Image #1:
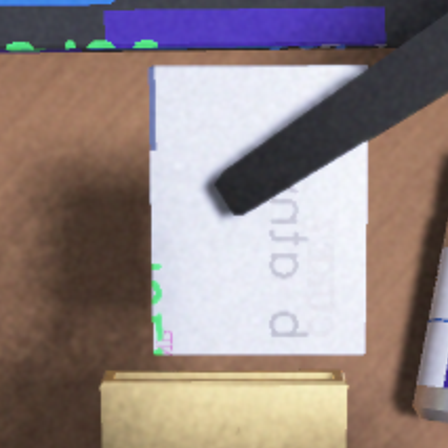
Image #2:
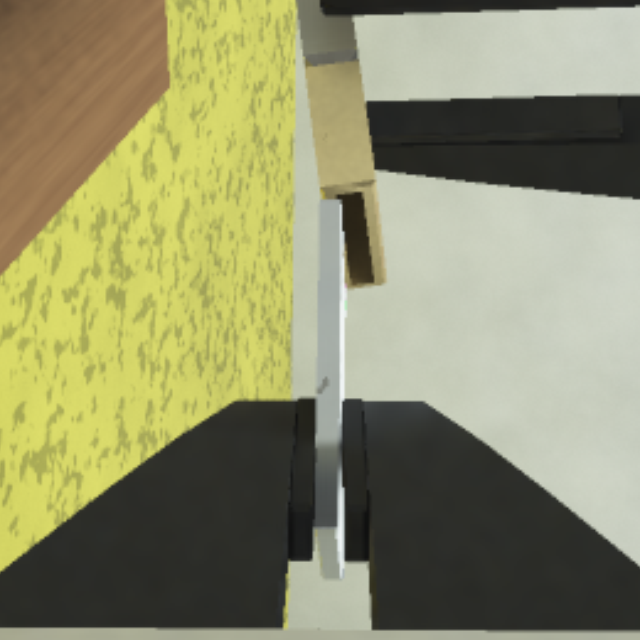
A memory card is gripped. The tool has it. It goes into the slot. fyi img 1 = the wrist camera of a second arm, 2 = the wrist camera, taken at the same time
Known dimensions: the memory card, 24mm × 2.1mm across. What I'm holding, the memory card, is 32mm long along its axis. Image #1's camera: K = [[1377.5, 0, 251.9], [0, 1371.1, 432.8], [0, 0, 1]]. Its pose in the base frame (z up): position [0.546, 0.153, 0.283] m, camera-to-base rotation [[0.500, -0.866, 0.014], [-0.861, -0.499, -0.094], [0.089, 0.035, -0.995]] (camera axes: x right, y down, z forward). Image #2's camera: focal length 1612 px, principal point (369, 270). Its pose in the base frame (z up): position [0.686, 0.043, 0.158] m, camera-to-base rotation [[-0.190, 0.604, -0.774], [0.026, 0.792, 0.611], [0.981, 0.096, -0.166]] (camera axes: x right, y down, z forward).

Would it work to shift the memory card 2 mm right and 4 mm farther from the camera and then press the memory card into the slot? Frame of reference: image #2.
Not yet. Swing the memory card's rear end 7 deg right, pivoting on its leading end. Twist it 3 deg counterclockwise, as seen from its rear end. Then make that move, and guide it straight in.
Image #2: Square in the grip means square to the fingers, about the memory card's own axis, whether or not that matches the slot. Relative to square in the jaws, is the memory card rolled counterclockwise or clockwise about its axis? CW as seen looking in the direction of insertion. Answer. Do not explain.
counterclockwise
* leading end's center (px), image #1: (259, 354)
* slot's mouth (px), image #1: (224, 375)
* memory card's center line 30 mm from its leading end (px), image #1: (258, 85)
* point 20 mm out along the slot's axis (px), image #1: (223, 198)
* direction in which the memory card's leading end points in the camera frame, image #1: [0.00, 0.98, 0.18]
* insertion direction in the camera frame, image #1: [0.00, 0.95, 0.31]
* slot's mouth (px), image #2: (356, 241)
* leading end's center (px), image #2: (333, 246)
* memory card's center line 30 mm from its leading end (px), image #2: (329, 535)
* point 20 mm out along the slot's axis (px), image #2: (380, 422)
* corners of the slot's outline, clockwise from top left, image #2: (335, 195), (362, 191), (374, 282), (350, 285)
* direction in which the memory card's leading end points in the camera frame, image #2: [0.00, -0.93, 0.37]
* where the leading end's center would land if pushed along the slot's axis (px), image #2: (331, 229)
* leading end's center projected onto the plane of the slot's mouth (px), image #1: (259, 370)
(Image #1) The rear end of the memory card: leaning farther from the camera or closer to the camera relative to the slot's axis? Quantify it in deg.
farther, 7 deg
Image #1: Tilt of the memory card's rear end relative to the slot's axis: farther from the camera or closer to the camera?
farther
